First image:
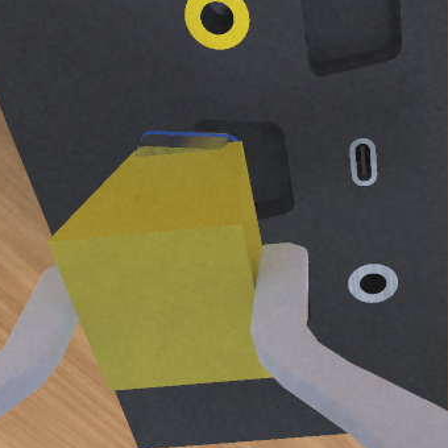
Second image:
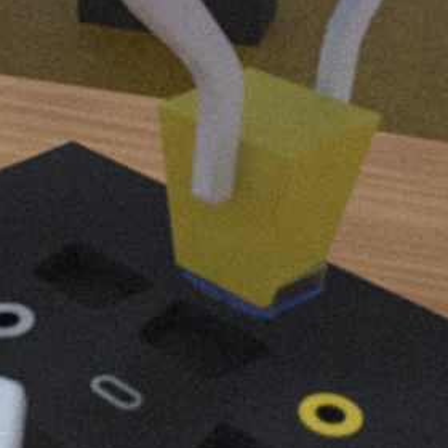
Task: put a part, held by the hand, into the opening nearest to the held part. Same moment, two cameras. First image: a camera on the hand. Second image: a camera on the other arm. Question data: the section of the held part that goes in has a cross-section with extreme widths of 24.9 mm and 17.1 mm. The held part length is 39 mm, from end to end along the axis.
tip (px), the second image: [244, 298]
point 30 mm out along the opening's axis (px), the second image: [212, 206]
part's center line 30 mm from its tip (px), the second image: [263, 156]
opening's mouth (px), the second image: [199, 339]
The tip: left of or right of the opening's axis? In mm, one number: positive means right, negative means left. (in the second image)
+7.9
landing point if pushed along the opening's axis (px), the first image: [212, 151]
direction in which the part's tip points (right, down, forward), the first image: [-0.03, -0.58, 0.82]
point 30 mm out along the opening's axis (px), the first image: [231, 262]
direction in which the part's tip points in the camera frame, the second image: [-0.04, 0.78, 0.62]
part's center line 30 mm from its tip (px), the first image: [179, 276]
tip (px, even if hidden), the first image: [206, 176]
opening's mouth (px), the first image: [247, 173]
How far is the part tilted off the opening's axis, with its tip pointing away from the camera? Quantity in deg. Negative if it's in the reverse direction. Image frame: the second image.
0.0
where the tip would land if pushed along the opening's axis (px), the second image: [239, 338]
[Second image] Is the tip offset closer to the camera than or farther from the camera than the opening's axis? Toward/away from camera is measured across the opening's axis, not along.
farther
